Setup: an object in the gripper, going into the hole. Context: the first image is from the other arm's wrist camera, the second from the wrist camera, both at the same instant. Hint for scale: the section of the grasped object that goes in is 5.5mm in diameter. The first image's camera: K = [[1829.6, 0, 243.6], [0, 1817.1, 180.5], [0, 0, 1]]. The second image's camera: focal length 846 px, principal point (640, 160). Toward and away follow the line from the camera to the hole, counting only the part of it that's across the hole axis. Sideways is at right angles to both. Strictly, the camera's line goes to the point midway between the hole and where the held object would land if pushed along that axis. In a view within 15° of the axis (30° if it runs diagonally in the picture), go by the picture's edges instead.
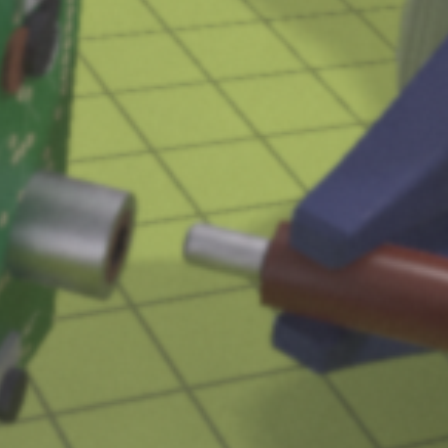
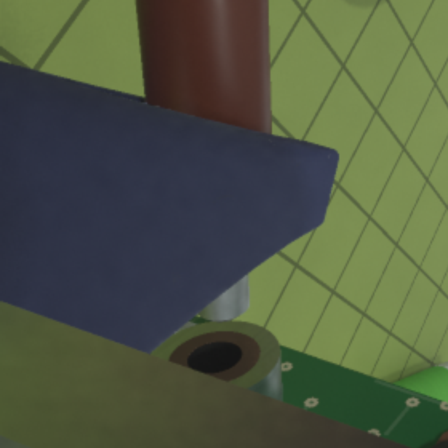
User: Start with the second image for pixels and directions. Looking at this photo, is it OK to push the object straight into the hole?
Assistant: No. Move the object 1 mm left and 3 mm farther from the camera. Then guide it straight in.
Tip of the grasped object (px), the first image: (186, 241)
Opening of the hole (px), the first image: (118, 246)
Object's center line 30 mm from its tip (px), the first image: (422, 299)
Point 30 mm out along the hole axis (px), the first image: (350, 307)
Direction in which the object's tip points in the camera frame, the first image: [-0.96, -0.23, 0.17]
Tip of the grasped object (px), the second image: (223, 311)
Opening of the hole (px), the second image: (215, 357)
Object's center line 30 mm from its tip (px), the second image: (207, 60)
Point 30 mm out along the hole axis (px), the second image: (195, 126)
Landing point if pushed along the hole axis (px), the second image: (227, 369)
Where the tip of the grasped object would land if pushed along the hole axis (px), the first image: (123, 225)
